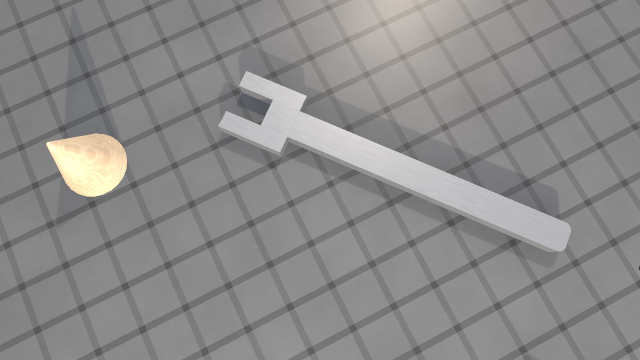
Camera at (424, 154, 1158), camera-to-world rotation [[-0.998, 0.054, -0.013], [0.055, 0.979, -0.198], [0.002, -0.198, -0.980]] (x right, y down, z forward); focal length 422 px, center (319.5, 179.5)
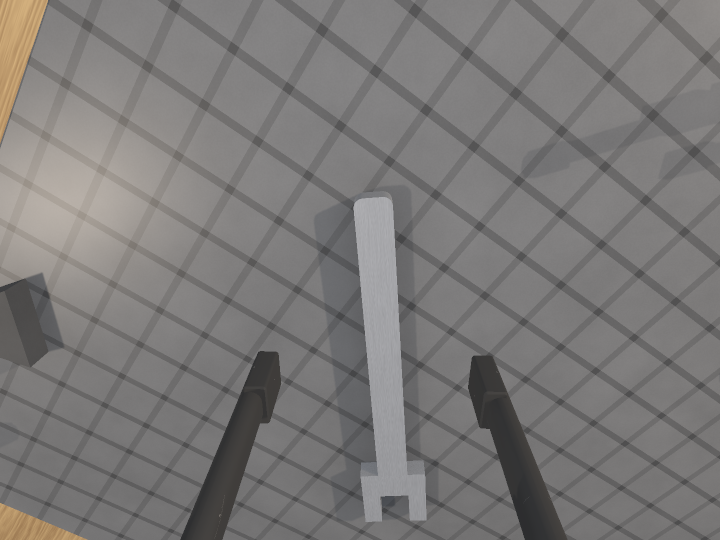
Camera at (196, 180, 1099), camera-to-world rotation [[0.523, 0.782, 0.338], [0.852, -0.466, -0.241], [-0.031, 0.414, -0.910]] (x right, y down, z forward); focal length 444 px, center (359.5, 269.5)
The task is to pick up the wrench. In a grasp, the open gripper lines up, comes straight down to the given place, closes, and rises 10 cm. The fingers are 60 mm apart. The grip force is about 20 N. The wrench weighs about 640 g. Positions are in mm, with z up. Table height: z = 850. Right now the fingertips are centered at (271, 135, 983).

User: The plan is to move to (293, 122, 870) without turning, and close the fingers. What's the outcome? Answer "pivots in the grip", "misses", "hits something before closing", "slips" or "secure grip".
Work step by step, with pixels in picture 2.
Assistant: Open fingertips: (322, 284) and (427, 285)
Their height above the table: 20 mm
Way in: clear.
Between the pads: nothing. They close 7 mm short of it.
Answer: misses

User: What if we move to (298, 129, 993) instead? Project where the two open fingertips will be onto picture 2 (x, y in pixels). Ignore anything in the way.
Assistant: (308, 454) and (495, 459)

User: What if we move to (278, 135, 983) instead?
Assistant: (294, 384) and (480, 388)

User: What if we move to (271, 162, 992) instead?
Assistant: (349, 348) and (560, 352)

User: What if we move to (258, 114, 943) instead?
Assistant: (239, 306) and (388, 309)

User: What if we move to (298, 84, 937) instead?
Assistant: (244, 395) and (374, 398)

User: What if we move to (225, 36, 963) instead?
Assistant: (8, 357) and (164, 360)

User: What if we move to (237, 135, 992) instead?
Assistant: (203, 301) and (421, 305)
